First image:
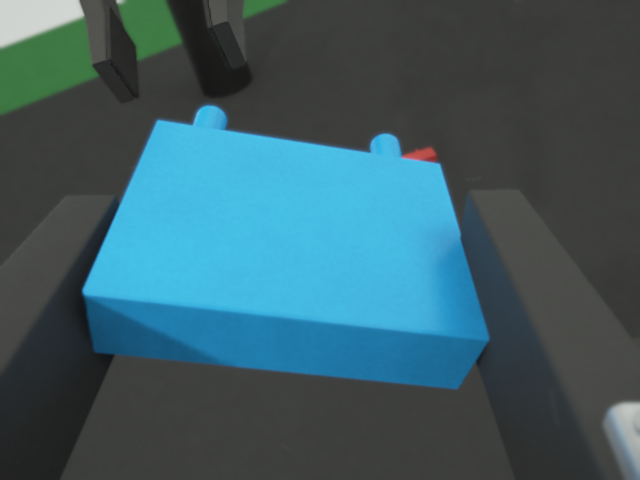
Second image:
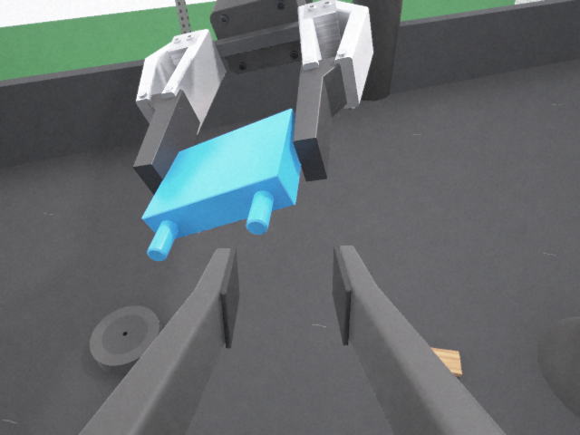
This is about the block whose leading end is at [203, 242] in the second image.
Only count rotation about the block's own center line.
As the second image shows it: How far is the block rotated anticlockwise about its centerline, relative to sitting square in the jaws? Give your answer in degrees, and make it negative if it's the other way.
11
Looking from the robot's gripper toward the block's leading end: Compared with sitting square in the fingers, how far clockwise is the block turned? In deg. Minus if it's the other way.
11
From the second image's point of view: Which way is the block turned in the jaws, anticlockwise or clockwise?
Anticlockwise
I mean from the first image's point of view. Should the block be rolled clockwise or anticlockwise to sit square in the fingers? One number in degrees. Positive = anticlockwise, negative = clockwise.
11
